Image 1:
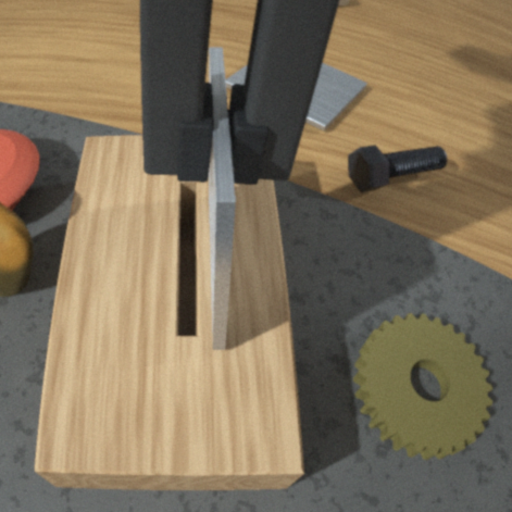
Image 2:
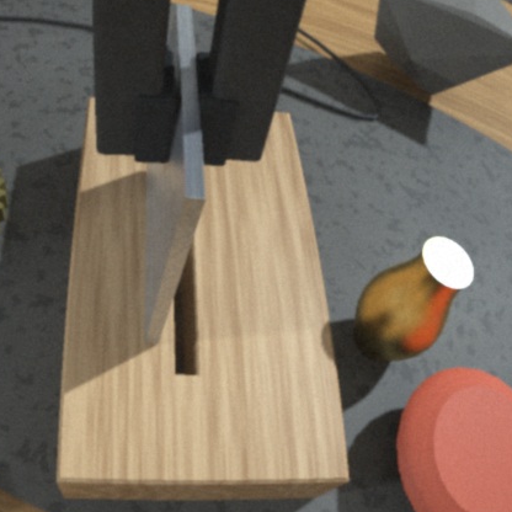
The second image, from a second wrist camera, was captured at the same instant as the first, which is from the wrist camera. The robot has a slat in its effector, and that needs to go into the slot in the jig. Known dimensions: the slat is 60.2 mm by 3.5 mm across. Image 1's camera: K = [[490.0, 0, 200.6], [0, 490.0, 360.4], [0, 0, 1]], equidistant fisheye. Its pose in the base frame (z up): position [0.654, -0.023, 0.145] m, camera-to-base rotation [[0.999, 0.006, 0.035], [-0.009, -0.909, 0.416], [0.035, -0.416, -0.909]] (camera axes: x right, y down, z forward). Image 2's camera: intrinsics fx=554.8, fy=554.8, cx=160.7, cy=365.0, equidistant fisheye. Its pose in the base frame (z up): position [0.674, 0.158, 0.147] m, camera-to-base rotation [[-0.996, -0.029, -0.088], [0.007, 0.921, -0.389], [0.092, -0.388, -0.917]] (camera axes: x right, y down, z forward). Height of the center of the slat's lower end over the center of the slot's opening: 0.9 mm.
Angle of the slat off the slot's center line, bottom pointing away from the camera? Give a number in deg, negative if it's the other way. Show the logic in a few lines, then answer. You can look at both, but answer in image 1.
Bottom at (216, 264)
50 mm back along its center line: (219, 138)
If it were straight, that would be at (228, 141)
The difference has a component of 2.6 px further from the camera
At about 2.64 px/mm, that's 2.6 / 2.64 = 1.0 mm
Its top leans asin(1.0 / 50) = 1° that way, so its bottom points nearer to the camera
Final answer: -1

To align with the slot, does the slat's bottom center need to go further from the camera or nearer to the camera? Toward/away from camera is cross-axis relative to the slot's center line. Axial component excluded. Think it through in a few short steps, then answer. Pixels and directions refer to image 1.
Image 1: bottom at (216, 264), slot at (188, 249)
Image 2: bottom at (151, 245), slot at (183, 268)
Let g be the gap along the axis, d the offset away from image 1's camera, and s the offset to the right in image 1
s ≈ 9.2 mm
In image 1 it looks -4.8 mm out along the axis: 0.61 g + 0.79 d - 0.04 s = -4.8
In image 2 it looks 4.4 mm out along the axis: 0.56 g - 0.82 d - 0.13 s = 4.4
Solving: g = 0.8 mm, d = -6.3 mm
Final answer: Further

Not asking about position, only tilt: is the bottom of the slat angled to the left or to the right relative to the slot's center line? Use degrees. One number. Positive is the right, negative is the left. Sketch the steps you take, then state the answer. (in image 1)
Bottom at (216, 264)
50 mm back along its center line: (219, 138)
If it were straight, that would be at (228, 141)
The difference has a component of 9.6 px to the left
At about 4.3 px/mm, that's 9.6 / 4.3 = 2.2 mm
Its top leans asin(2.2 / 50) = 3° that way, so its bottom points to the right
Final answer: 3
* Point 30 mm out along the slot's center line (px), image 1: (189, 182)
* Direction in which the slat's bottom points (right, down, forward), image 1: [0.01, 0.44, 0.90]
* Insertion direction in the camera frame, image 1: [-0.03, 0.42, 0.91]
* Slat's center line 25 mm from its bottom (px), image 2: (164, 188)
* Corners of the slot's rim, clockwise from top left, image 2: (171, 183), (189, 184), (197, 374), (175, 373)
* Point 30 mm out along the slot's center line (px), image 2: (199, 199)
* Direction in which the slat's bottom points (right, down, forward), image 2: [-0.14, 0.37, 0.92]
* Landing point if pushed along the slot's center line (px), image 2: (151, 247)
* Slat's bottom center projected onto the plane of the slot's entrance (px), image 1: (216, 266)
